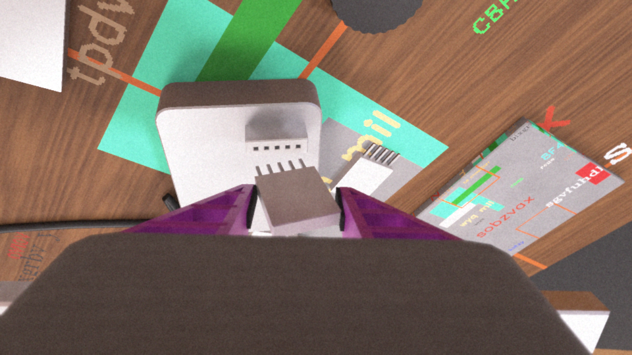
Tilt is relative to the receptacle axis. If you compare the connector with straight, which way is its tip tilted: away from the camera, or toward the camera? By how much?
Away from the camera, 11 degrees
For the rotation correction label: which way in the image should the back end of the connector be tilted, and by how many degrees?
Left, 11°
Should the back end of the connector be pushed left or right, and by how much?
Left, 11°
